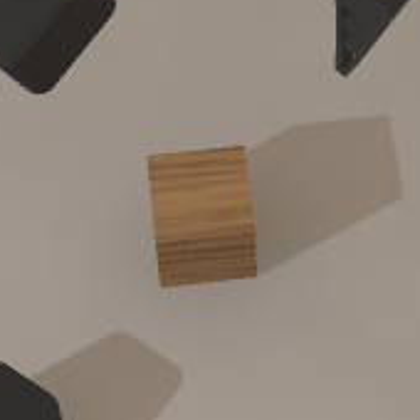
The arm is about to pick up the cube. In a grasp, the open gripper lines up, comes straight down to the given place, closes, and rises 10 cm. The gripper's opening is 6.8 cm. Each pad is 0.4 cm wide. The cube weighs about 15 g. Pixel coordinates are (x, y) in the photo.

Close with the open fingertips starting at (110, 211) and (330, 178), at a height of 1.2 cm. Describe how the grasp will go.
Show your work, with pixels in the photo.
Way in: clear.
The fingers overlap it by 1.8 cm from their tips.
Width at the pads: 3.0 cm
Once gripped, the pads press on it about 5° from head-on.
Weight: about 15 g
Center of mass: (202, 217), 0.8 cm horizontally from the middle of where it's gripped
The pads can hold that.
Answer: It's held firmly, and lifts cleanly.
